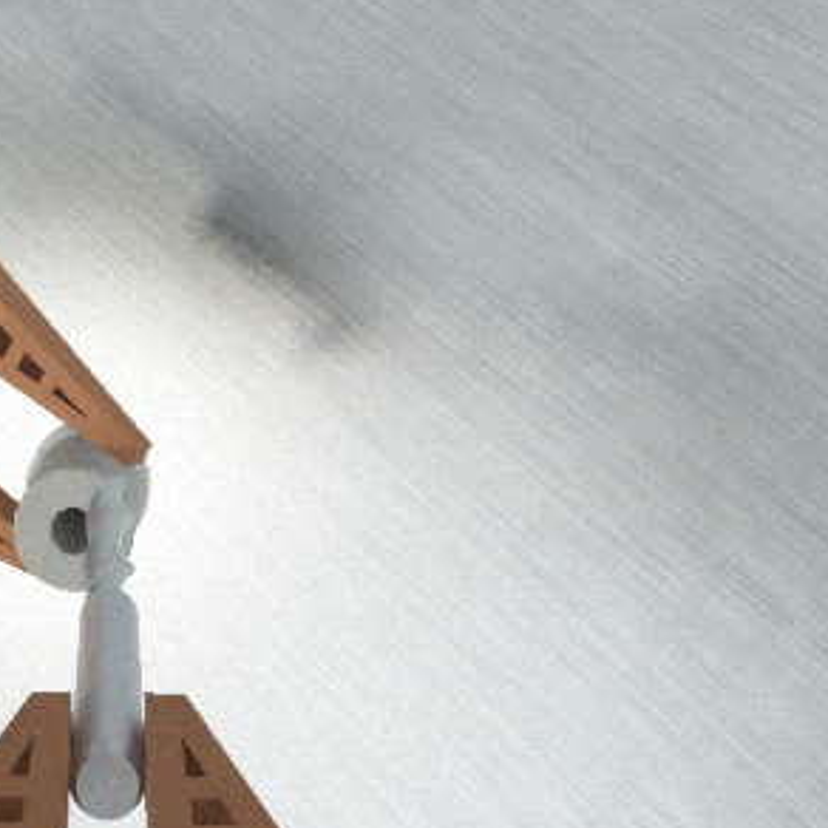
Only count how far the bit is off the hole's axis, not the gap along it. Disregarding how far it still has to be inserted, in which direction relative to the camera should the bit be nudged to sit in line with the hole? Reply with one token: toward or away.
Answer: away
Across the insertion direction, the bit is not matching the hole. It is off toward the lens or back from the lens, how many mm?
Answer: Toward the lens, 10.2 mm.
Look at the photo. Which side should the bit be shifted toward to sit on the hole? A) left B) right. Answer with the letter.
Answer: A
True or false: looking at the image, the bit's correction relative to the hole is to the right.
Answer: False
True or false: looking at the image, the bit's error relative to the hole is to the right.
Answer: True
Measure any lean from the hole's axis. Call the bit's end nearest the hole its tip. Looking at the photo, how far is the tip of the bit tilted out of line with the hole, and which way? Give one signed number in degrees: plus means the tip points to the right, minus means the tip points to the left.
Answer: -4°
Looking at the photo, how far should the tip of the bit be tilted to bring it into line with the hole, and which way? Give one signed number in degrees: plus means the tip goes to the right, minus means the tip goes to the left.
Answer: 4°
